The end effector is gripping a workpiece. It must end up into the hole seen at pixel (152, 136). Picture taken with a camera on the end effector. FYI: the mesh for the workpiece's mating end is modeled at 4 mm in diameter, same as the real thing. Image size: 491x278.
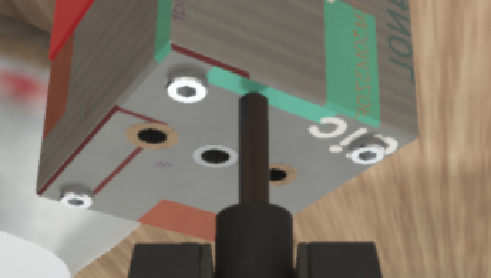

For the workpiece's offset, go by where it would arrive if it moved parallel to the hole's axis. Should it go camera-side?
No.

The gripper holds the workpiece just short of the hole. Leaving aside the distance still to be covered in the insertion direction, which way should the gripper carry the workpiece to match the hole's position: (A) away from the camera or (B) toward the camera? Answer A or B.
A

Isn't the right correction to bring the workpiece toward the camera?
No

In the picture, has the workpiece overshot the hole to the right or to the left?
It has overshot to the right.

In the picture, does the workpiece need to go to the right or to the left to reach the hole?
It needs to go to the left.

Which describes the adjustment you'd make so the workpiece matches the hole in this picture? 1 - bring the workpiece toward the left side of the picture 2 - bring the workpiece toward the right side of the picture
1
